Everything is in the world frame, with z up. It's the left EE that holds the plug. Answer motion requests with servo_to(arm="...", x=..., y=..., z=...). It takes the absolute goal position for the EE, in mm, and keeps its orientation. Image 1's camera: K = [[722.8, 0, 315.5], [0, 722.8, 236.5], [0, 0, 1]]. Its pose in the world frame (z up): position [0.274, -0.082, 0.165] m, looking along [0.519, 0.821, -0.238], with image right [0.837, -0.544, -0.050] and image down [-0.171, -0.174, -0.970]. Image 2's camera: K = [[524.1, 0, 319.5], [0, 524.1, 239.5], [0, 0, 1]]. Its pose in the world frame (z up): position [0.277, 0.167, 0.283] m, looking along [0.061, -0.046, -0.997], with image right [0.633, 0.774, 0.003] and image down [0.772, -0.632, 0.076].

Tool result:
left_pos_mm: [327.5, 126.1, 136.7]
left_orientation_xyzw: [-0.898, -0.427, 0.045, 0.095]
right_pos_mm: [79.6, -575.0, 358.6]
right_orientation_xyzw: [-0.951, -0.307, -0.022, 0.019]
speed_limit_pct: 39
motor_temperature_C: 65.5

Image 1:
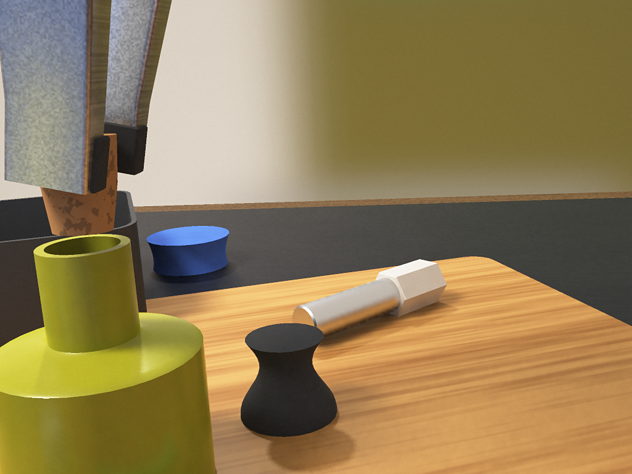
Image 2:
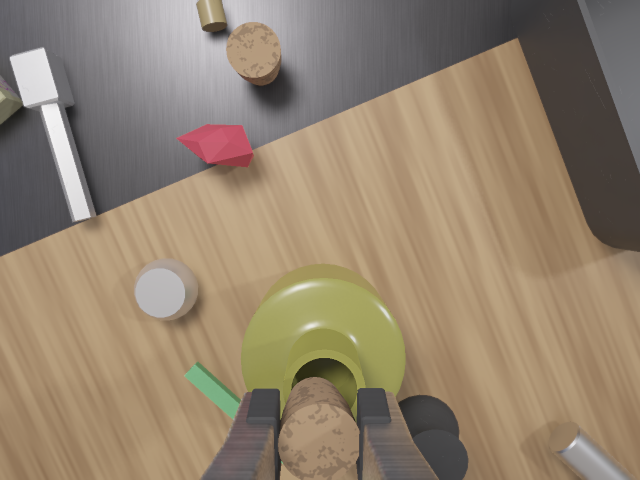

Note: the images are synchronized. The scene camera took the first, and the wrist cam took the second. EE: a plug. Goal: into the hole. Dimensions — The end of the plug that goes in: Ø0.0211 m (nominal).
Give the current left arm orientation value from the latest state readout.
[-0.898, -0.427, 0.045, 0.095]

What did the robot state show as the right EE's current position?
[79.6, -575.0, 358.6]
